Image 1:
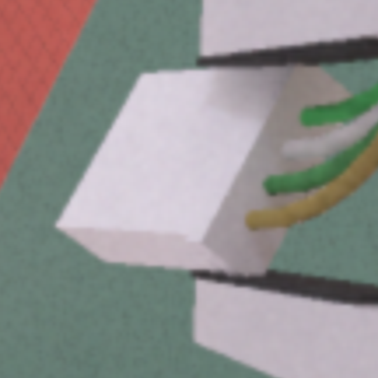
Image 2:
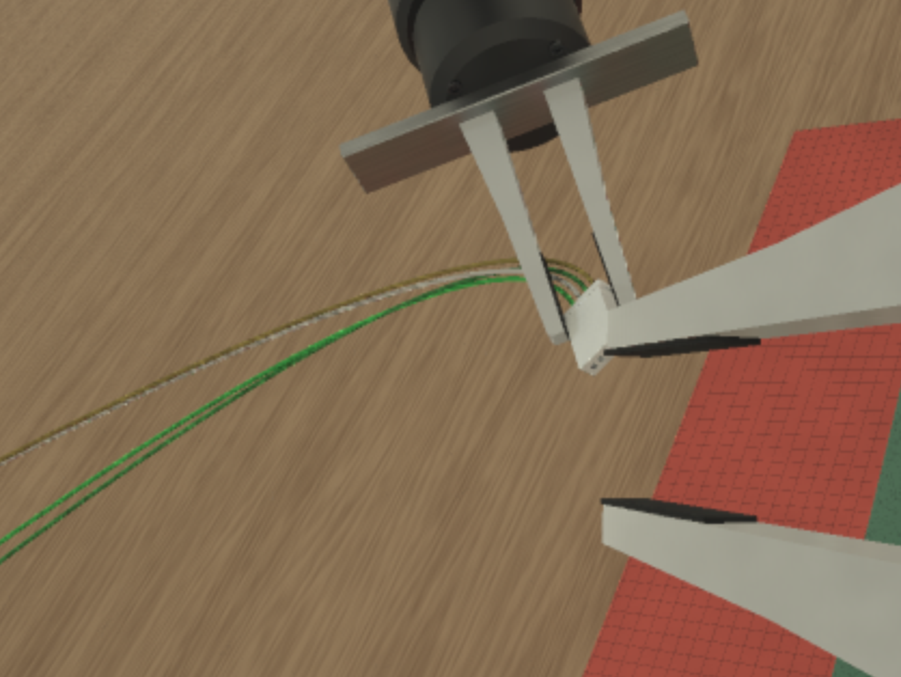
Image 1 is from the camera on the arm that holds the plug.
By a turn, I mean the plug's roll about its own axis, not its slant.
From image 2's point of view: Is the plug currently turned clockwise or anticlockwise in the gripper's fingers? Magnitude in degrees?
Anticlockwise, 32°
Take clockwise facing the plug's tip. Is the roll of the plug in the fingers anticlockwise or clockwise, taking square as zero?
Anticlockwise
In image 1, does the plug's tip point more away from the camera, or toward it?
Away
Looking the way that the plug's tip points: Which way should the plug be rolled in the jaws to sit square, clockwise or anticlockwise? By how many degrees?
Anticlockwise, 32°
